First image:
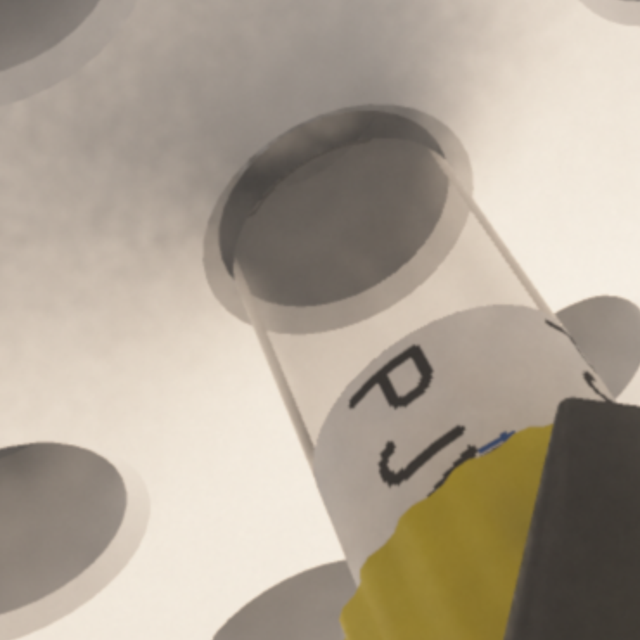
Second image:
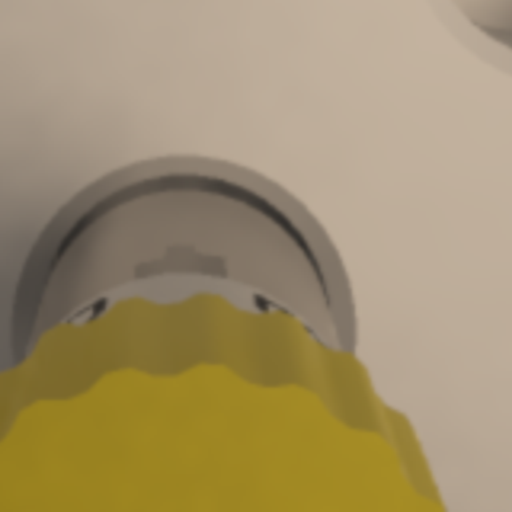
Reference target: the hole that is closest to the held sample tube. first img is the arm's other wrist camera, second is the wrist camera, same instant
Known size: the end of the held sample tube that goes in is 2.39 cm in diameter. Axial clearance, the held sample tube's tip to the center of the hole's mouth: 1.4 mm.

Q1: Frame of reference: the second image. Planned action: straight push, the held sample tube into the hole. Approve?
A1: Yes. It's lined up and straight, so guide it straight in.
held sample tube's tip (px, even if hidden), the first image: (350, 232)
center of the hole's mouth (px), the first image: (345, 223)
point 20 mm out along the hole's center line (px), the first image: (420, 361)
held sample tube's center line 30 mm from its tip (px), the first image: (473, 458)
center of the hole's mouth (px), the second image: (184, 329)
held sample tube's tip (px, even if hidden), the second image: (184, 335)
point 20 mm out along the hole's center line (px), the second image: (184, 419)
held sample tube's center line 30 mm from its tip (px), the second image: (183, 487)
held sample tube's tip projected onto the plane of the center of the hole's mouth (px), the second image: (184, 329)
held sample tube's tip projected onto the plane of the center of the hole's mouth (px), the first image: (345, 223)

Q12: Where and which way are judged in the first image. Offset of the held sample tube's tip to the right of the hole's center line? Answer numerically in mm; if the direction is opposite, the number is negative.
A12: 0.0
